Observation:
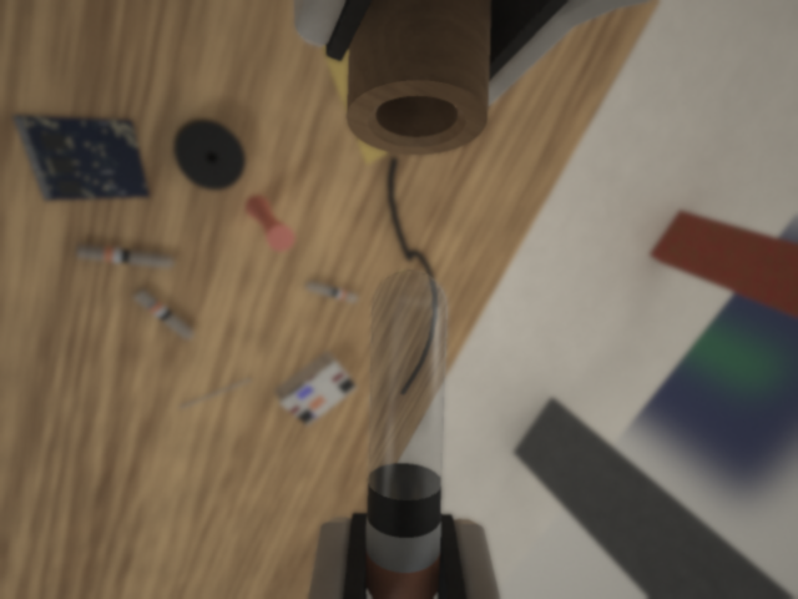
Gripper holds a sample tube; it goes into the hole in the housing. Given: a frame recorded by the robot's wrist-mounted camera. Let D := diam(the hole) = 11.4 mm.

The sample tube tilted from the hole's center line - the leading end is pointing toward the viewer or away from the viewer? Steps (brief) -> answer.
Leading end at (410, 270)
30 mm back along its center line: (404, 480)
If it were straight, that would be at (404, 488)
The difference has a component of 7.6 px away from the viewer
At about 3.05 px/mm, that's 7.6 / 3.05 = 2.5 mm
Its rear end leans asin(2.5 / 30) = 5° that way, so its leading end points toward the viewer
So: Toward
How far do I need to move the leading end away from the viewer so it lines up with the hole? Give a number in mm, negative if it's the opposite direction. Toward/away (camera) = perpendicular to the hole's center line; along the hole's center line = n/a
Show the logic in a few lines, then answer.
Leading end at (410, 270), hole at (416, 124)
Gap along the axis ≈ 20.5 mm
Pushed straight in, it lands at (414, 124)
Its miss has a component of 0.6 px toward the viewer
Scale that way ≈ 3.73 px/mm
Offset = 0.6 / 3.73 = 0.2 mm
So: 0.2
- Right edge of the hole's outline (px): (457, 125)
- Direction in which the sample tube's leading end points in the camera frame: [0.02, -1.00, -0.06]
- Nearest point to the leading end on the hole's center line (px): (412, 270)
